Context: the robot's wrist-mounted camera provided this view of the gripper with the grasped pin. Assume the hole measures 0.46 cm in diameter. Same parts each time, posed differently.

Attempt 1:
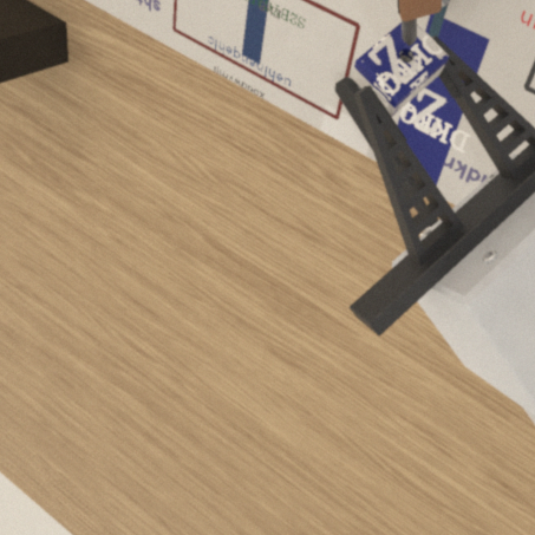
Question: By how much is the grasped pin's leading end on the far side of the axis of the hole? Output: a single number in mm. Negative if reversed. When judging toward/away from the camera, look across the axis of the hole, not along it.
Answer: 2
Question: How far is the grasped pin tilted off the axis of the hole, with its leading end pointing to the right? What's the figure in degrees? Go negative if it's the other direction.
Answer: 8.4
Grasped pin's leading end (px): (409, 45)
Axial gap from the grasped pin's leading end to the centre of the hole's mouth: 3 mm

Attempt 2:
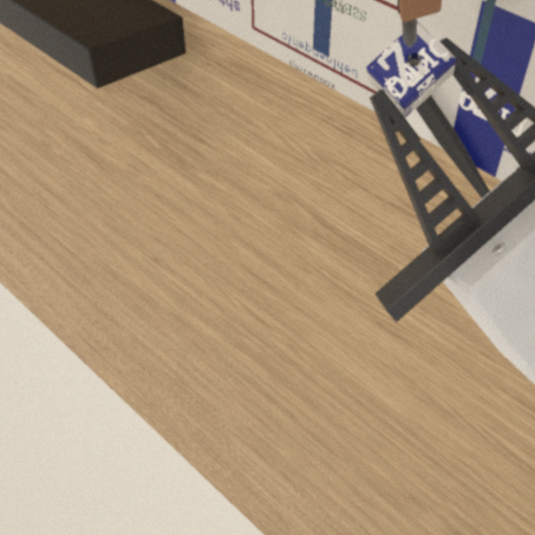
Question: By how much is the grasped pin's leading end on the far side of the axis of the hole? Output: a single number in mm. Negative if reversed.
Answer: -1
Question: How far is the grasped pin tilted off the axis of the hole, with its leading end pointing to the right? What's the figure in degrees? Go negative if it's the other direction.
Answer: 0.2
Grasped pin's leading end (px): (410, 46)
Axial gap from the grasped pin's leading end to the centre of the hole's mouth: 13 mm

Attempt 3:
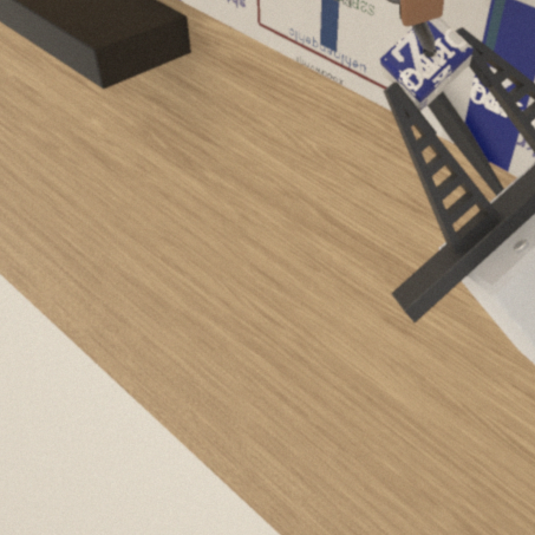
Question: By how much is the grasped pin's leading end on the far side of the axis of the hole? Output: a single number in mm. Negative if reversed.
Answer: -3
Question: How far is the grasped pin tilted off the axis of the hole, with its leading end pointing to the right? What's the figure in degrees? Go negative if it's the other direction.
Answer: 11.8
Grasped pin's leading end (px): (432, 51)
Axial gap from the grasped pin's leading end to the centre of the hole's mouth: 6 mm

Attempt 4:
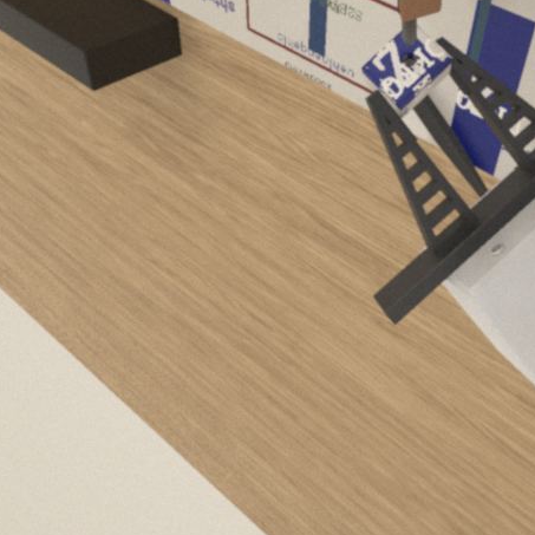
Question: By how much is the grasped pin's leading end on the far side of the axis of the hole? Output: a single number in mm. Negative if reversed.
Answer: 0
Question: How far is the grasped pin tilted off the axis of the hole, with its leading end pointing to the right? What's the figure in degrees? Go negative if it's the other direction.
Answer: 0.0
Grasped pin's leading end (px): (409, 45)
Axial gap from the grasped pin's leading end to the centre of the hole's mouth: 11 mm

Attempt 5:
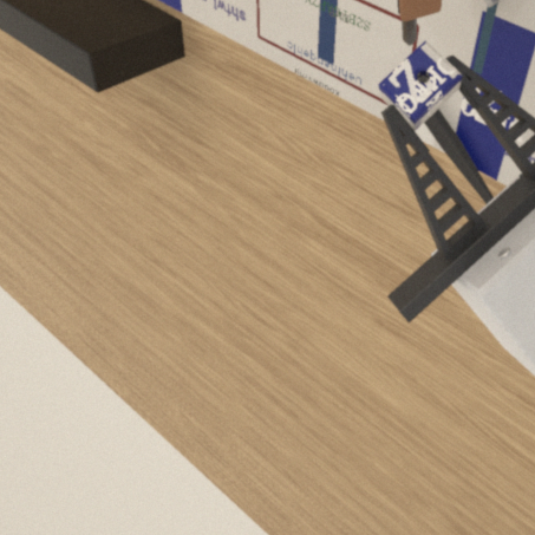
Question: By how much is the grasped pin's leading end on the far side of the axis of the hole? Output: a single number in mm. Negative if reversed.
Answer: 0
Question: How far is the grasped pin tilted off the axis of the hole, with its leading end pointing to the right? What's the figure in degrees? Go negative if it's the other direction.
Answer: 0.0
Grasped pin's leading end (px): (409, 45)
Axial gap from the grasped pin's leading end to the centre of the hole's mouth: 27 mm

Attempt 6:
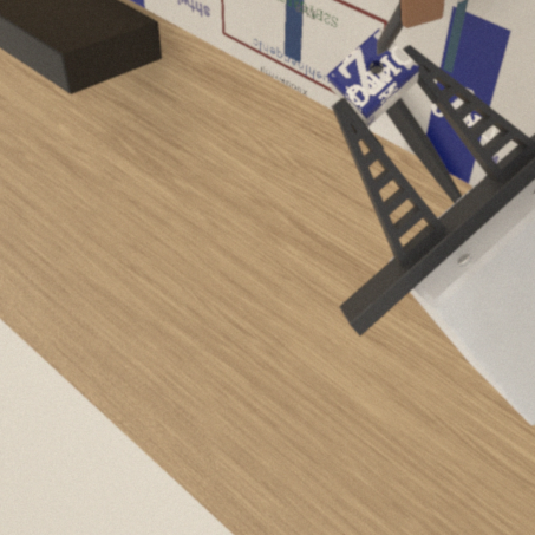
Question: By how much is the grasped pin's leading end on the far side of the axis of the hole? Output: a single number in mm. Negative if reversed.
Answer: -1
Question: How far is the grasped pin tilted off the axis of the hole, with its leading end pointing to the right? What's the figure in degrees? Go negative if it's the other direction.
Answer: -17.9
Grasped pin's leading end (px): (377, 54)
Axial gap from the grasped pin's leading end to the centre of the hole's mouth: 12 mm

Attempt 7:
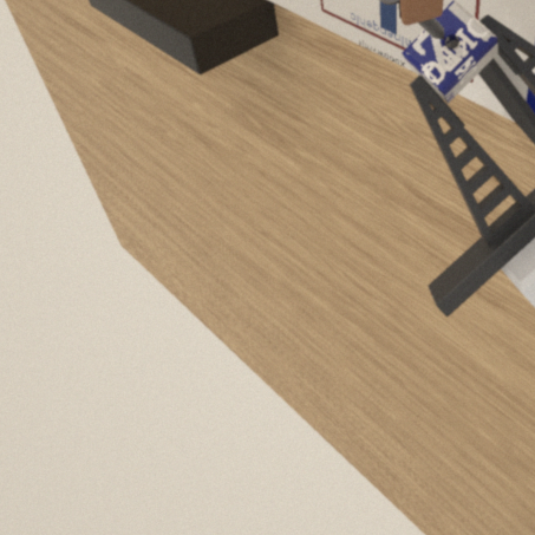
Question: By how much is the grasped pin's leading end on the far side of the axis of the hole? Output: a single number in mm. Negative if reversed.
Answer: 1
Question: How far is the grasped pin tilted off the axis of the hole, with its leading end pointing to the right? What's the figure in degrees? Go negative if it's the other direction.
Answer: 10.5
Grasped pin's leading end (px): (443, 38)
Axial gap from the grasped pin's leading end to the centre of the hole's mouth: 1 mm
